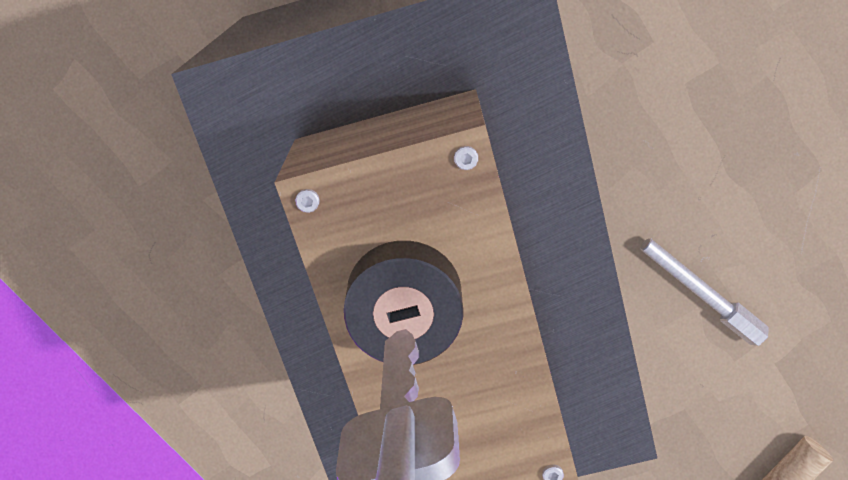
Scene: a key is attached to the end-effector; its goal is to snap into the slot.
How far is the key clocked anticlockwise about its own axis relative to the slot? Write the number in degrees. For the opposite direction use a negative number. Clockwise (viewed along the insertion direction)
0
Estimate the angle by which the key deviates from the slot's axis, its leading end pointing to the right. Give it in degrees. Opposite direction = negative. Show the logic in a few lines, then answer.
Leading end at (402, 335)
20 mm back along its center line: (400, 387)
If it were straight, that would be at (400, 387)
The difference has a component of 0.0 px to the right
At about 5.58 px/mm, that's 0.0 / 5.58 = 0.0 mm
Its back end leans asin(0.0 / 20) = 0° that way
Final answer: 0
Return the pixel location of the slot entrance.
(403, 314)
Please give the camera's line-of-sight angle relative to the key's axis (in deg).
28
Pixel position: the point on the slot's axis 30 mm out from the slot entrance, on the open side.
(400, 390)
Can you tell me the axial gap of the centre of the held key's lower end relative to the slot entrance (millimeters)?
9.0
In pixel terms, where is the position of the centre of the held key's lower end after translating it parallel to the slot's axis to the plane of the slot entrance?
(403, 314)
